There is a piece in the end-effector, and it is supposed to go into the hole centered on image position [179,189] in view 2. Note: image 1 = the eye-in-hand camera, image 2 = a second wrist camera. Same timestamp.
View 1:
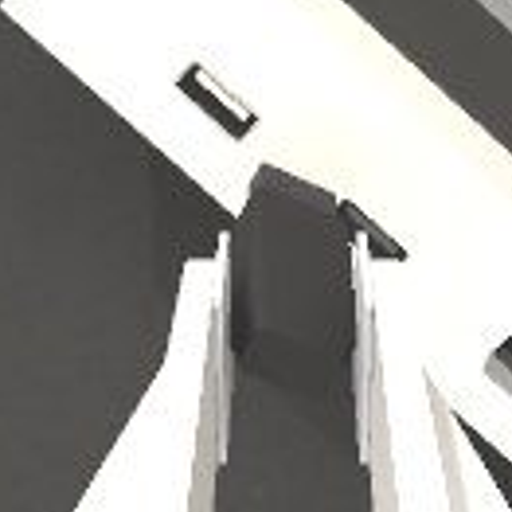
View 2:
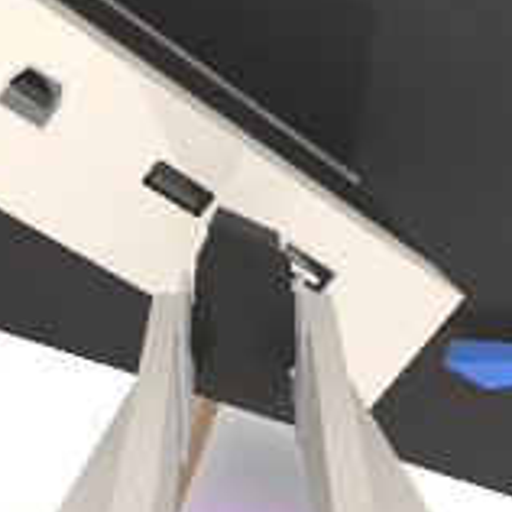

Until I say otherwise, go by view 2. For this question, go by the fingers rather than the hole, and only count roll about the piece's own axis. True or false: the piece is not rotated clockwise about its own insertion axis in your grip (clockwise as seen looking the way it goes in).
False
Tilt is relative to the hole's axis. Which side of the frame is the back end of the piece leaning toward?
Left
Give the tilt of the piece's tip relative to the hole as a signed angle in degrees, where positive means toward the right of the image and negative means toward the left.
+16°
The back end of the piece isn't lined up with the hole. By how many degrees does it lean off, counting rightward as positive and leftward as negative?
-16°
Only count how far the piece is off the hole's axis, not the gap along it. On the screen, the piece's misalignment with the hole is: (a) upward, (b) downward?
(b) downward
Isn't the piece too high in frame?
No
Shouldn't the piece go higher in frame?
Yes
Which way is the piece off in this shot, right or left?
It's off to the right.
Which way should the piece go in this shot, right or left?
It should go left.
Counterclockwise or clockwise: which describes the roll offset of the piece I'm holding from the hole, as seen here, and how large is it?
Counterclockwise, 13°.
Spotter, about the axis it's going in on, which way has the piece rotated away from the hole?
Counterclockwise
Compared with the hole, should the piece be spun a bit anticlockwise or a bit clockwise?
clockwise
